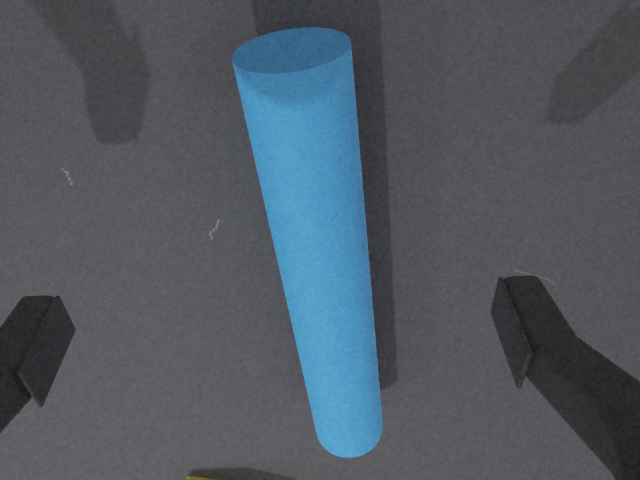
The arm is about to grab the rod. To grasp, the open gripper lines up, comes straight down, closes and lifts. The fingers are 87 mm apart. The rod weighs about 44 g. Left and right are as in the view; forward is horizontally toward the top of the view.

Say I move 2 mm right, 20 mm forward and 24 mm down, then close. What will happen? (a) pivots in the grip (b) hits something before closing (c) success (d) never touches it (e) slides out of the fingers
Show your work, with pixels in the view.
Open fingertips: (89, 164) and (494, 146)
Their height above the table: 10 mm
Way in: clear.
The fingers overlap it by 12 mm from their tips.
Width at the pads: 23 mm
Once gripped, the pads press on it about 5° from head-on.
Weight: about 44 g
Center of mass: (328, 291), 40 mm horizontally from the middle of where it's gripped
The pads can hold that.
Answer: c
